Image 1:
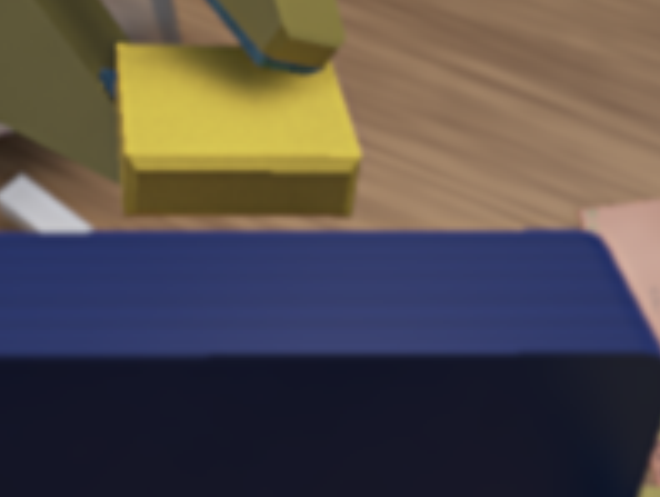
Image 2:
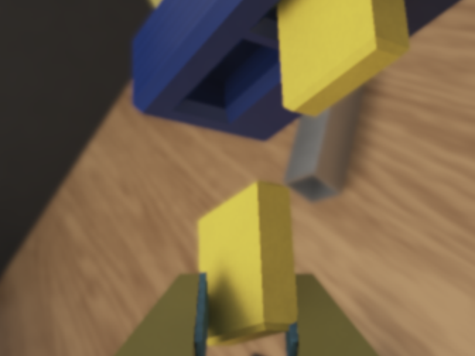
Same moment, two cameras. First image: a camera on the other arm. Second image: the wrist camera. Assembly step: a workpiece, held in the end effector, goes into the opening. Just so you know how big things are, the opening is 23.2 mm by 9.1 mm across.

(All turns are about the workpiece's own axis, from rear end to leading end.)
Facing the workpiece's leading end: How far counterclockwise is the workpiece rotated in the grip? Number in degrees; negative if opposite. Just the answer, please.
30
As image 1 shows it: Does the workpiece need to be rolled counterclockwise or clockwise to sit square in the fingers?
clockwise
